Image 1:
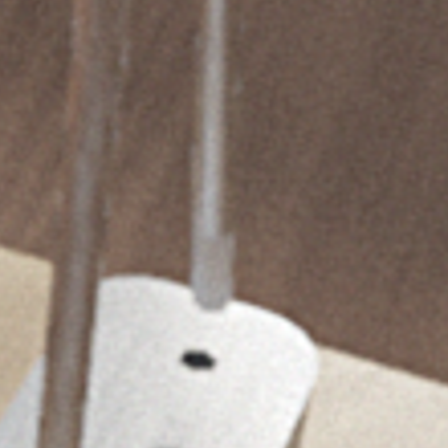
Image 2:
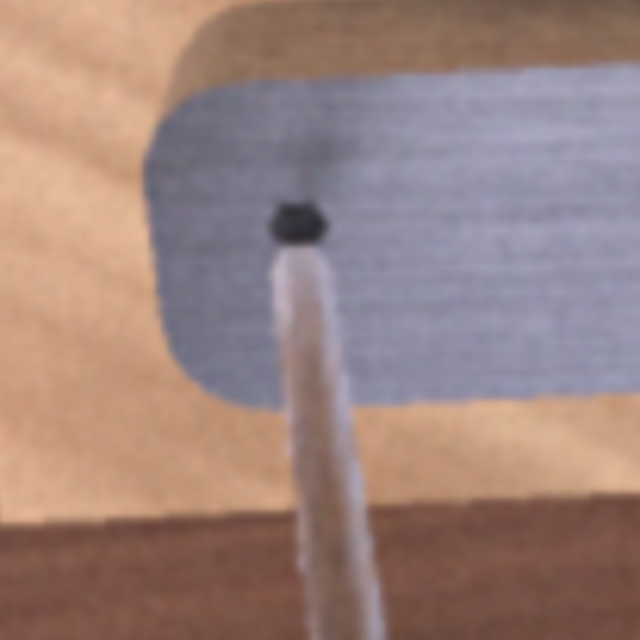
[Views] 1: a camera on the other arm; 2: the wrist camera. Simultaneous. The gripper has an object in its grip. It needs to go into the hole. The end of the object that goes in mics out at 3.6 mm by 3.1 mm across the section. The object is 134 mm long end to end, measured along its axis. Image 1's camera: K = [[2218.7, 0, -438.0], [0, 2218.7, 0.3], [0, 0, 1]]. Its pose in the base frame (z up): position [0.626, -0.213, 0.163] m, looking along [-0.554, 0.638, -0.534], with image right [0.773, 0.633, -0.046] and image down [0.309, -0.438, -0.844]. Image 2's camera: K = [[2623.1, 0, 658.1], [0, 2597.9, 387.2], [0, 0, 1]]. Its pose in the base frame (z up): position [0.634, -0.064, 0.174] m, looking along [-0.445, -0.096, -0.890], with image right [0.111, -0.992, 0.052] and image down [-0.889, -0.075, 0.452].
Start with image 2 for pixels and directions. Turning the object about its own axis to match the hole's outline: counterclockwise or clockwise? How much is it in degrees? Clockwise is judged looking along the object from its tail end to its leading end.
Counterclockwise, 2°
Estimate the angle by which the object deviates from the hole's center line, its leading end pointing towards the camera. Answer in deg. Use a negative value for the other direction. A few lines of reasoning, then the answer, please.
Leading end at [300, 267]
30 mm back along its center line: [334, 528]
If it were straight, that would be at [259, 507]
The difference has a component of 11.4 px farther from the camera
At about 16.84 px/mm, that's 11.4 / 16.84 = 0.7 mm
Its tail end leans asin(0.7 / 30) = 1° that way, so its leading end points closer to the camera
Answer: 1
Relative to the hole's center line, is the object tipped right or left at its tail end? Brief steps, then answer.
Leading end at [300, 267]
30 mm back along its center line: [334, 528]
If it were straight, that would be at [259, 507]
The difference has a component of 77.5 px right
At about 19.74 px/mm, that's 77.5 / 19.74 = 3.9 mm
Its tail end leans asin(3.9 / 30) = 7° that way, so its leading end points left
Answer: Right
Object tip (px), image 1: [211, 303]
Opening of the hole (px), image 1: [198, 360]
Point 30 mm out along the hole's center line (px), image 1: [235, 100]
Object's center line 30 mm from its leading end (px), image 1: [218, 50]
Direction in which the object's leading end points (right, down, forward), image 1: [0.15, 0.79, 0.59]
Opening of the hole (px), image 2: [298, 227]
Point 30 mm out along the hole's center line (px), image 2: [259, 447]
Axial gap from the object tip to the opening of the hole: 7.8 mm
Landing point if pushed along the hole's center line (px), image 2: [308, 217]
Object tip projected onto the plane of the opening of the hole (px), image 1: [202, 367]
